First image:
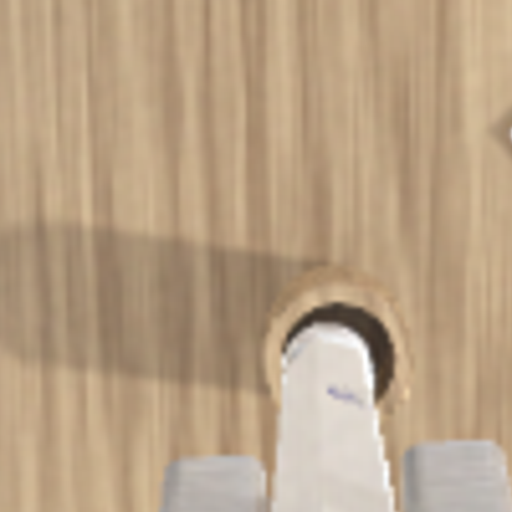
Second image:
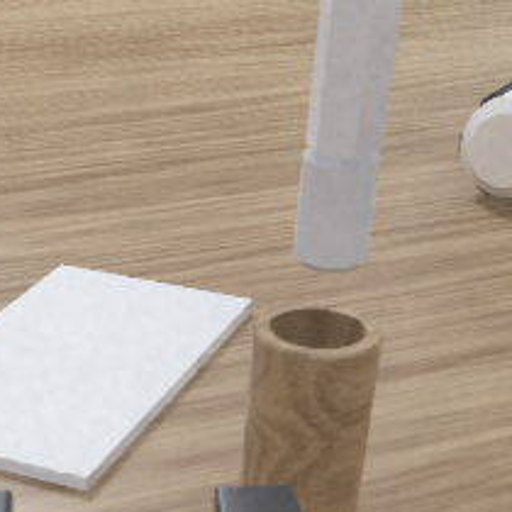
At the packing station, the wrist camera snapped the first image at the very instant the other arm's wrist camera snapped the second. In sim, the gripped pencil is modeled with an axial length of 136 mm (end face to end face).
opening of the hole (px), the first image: (338, 360)
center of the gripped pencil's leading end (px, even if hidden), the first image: (327, 366)
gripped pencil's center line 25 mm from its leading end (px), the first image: (328, 396)
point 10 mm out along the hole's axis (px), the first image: (339, 370)
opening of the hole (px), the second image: (317, 328)
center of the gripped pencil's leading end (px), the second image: (329, 262)
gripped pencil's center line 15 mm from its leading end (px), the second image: (344, 135)
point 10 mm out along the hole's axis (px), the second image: (326, 251)
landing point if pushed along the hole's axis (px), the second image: (320, 332)
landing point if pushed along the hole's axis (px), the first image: (326, 357)
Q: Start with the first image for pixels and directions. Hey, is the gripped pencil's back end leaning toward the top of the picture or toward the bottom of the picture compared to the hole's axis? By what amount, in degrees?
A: 0 degrees
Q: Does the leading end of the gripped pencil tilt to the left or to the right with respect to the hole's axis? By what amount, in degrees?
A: 0 degrees
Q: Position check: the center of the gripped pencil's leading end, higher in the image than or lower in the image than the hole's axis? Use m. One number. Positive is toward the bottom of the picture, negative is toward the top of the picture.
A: -0.0003
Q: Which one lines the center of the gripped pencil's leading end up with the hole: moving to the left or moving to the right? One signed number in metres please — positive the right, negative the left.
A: +0.0013
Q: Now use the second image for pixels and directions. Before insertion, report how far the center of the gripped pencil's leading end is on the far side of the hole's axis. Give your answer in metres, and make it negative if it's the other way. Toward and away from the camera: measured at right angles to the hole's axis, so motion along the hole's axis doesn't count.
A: -0.0013
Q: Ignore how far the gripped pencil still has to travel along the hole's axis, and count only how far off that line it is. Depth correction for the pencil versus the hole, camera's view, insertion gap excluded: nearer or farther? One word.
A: farther
